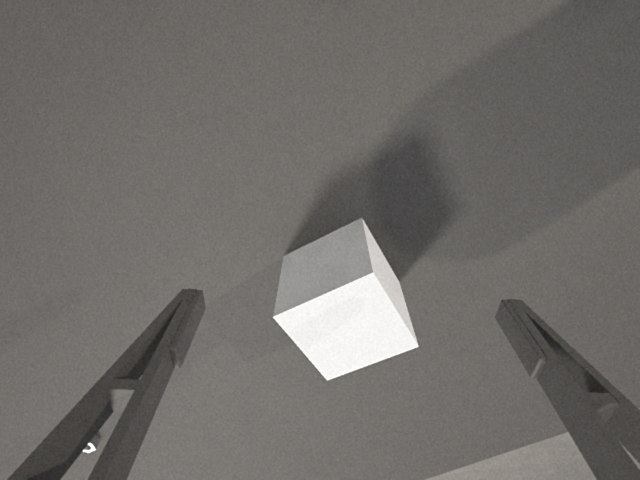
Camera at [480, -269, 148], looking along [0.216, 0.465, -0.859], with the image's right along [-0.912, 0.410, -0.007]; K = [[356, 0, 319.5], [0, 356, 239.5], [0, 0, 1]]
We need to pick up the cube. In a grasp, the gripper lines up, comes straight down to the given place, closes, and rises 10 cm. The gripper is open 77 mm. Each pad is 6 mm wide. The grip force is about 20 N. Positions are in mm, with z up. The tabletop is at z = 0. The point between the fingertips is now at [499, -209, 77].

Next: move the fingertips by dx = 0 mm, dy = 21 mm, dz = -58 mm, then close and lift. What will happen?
It slips out as the fingers close.

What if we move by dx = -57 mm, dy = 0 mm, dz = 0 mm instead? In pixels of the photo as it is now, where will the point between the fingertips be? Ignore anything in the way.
[585, 225]

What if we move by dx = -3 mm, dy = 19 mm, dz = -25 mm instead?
[374, 291]

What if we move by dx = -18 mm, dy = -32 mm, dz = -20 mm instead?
[365, 141]

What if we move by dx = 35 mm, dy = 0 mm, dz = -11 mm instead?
[245, 313]

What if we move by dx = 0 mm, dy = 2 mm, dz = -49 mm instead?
[345, 222]

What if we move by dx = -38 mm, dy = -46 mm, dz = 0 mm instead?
[453, 60]

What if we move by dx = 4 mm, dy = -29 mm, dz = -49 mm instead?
[299, 153]

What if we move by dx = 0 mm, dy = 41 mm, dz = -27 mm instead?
[386, 332]
